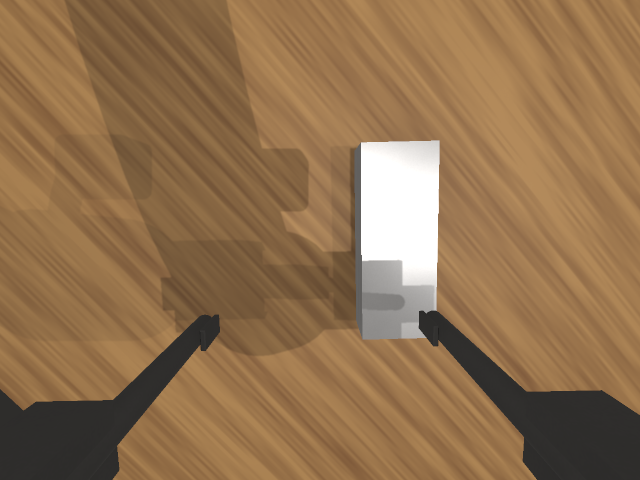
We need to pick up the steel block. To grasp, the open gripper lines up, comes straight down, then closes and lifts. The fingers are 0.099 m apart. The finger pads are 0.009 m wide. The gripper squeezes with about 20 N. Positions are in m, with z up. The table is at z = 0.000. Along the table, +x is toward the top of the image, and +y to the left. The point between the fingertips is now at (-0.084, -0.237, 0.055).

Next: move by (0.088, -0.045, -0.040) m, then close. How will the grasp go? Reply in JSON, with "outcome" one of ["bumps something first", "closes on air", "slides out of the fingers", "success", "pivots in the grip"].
{"outcome": "pivots in the grip"}

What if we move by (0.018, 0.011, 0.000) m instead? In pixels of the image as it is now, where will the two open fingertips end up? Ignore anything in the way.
(196, 288) and (398, 284)

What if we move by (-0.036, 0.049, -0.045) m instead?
(167, 350) and (319, 347)

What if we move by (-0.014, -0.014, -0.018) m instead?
(255, 335) and (432, 332)

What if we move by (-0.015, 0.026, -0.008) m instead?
(176, 345) and (363, 341)
